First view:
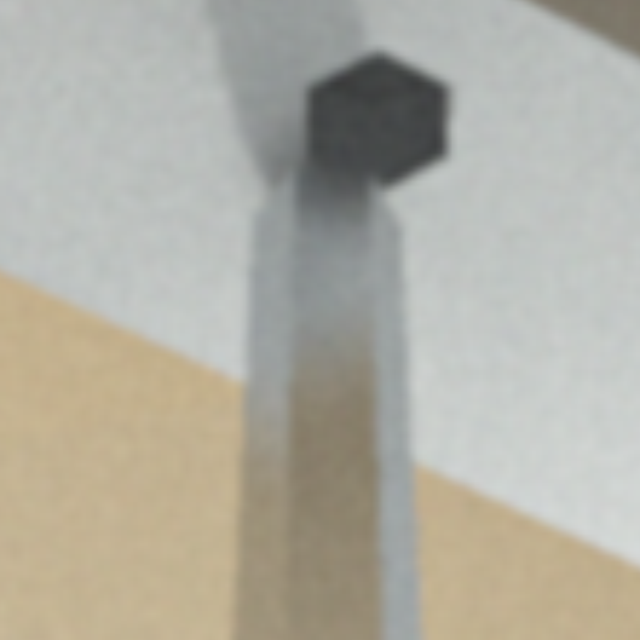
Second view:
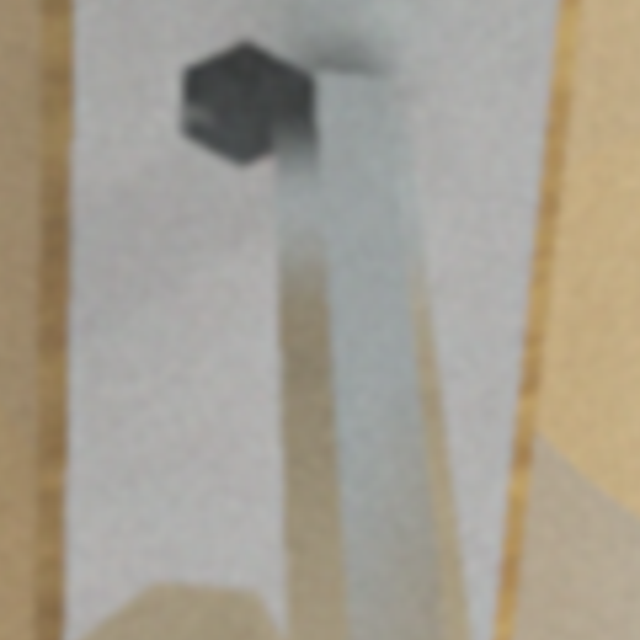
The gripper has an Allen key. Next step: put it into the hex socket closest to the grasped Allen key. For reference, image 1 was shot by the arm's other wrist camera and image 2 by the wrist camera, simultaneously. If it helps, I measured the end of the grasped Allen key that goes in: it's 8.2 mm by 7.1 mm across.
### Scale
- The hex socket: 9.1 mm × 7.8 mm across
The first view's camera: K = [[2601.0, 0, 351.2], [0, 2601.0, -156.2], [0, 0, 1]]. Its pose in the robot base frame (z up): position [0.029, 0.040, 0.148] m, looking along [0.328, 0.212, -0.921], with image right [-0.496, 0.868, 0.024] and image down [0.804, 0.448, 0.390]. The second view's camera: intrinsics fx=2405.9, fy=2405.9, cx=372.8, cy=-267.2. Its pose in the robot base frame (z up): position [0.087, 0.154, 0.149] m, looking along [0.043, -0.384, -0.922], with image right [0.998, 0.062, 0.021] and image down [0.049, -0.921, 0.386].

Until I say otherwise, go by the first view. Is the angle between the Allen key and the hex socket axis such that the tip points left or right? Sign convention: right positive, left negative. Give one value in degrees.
1

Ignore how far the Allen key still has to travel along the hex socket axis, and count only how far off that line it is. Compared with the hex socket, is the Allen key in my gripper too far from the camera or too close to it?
It's too far from the camera.

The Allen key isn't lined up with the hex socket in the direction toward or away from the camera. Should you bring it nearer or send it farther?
Nearer

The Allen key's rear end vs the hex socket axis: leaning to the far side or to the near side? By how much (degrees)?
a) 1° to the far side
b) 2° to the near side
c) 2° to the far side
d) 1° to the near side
c

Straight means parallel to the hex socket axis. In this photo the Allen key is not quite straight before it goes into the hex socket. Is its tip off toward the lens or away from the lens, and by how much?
Toward the lens, 2°

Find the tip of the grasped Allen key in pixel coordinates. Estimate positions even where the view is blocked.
(327, 219)

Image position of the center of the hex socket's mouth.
(378, 122)

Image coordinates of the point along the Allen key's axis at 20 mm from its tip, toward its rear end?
(327, 450)

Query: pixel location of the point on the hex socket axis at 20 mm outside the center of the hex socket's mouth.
(393, 330)

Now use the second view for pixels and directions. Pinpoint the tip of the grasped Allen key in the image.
(341, 122)

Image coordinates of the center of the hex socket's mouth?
(244, 104)

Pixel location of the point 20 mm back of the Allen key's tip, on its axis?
(356, 329)

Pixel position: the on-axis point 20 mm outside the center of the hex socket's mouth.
(233, 307)

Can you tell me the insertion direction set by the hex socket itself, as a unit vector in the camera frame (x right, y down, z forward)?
[-0.02, -0.39, 0.92]

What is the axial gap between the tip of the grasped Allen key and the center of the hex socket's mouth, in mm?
2

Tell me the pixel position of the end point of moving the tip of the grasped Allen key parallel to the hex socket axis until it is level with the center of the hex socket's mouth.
(340, 108)

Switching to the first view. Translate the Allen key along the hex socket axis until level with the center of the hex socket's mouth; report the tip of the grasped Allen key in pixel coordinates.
(326, 204)
